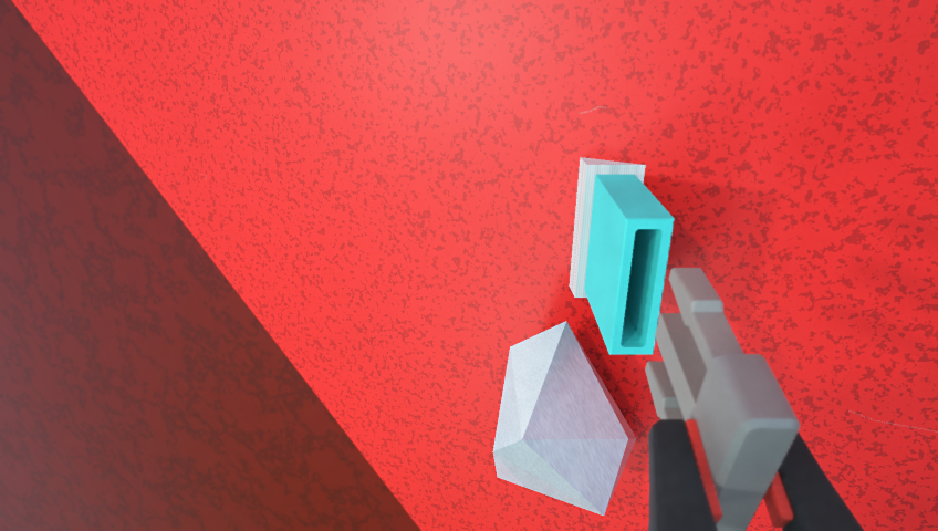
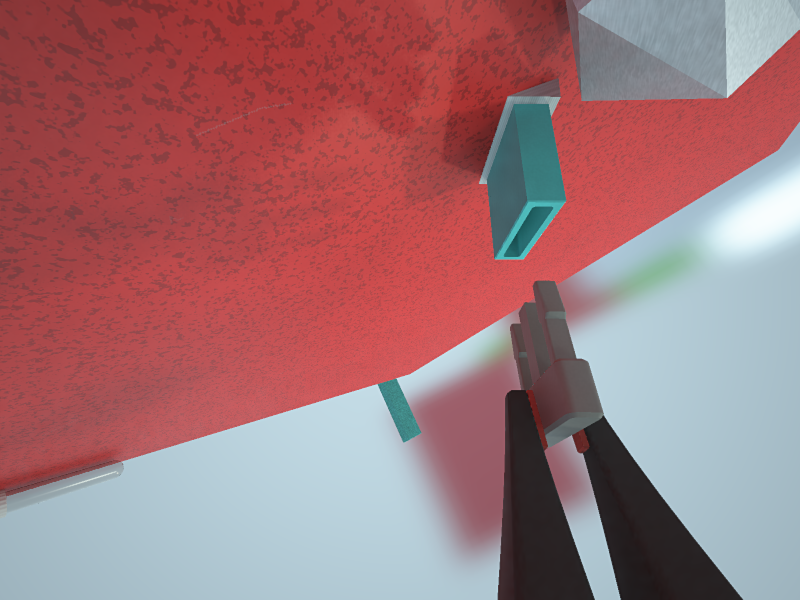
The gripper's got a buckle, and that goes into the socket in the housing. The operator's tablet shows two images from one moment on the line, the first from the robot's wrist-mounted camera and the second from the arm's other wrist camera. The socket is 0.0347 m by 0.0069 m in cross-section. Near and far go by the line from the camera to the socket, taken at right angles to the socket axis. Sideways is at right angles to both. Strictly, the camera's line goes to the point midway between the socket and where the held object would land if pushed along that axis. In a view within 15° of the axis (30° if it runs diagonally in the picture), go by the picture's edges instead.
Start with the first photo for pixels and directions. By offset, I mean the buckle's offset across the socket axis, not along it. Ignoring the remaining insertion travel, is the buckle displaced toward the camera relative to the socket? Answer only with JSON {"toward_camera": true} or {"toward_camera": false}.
{"toward_camera": true}
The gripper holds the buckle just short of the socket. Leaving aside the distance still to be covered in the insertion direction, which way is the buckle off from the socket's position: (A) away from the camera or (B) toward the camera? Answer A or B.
B
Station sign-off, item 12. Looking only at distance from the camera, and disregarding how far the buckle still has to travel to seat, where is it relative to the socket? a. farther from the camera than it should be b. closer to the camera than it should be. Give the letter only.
b
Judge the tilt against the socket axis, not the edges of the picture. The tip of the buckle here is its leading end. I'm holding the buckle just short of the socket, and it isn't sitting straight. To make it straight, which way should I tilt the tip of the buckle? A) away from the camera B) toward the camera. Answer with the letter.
A
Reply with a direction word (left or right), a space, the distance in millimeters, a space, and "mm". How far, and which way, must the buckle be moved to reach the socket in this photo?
left 2 mm
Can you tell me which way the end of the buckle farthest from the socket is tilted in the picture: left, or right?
Left
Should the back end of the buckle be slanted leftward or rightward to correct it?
It should be slanted rightward.
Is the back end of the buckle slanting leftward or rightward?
It slants leftward.
